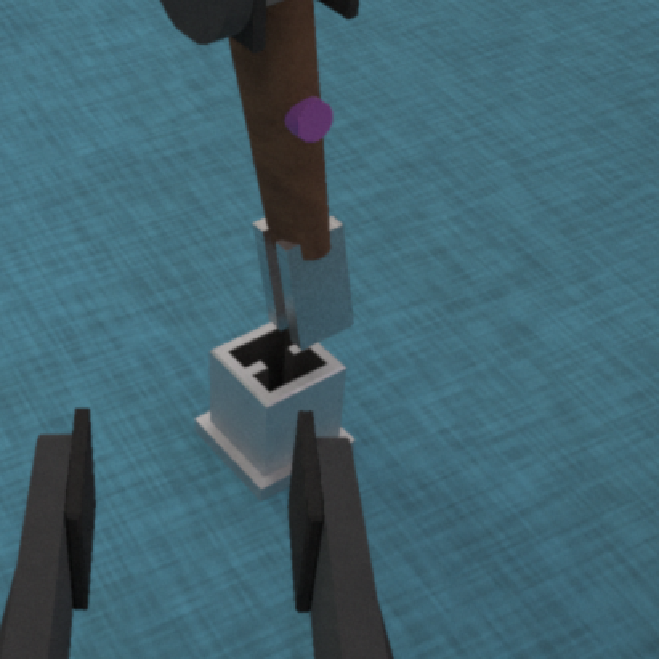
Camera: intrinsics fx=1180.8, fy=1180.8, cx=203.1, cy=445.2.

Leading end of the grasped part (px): (311,324)
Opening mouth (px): (277,357)
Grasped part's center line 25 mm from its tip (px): (292,192)
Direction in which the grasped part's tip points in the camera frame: [0.17, 0.72, 0.67]
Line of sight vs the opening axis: 47°
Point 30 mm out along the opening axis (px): (284,210)
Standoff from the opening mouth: 6.6 mm
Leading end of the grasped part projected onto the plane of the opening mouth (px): (309,353)
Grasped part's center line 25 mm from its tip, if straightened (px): (320,197)
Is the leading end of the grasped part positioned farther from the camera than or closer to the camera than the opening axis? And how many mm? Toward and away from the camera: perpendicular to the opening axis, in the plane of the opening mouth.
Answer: 1.4 mm farther
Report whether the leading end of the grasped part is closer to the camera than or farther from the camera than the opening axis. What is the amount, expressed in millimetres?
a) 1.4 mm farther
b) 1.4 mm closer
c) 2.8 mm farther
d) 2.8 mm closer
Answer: a
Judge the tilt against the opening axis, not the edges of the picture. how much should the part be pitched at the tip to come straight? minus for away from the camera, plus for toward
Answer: -4°
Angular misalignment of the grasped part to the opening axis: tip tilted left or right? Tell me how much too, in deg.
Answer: 10° right
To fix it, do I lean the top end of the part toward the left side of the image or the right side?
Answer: Right side
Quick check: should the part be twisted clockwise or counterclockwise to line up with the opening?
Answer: counterclockwise
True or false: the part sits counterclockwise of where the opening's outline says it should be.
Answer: False.
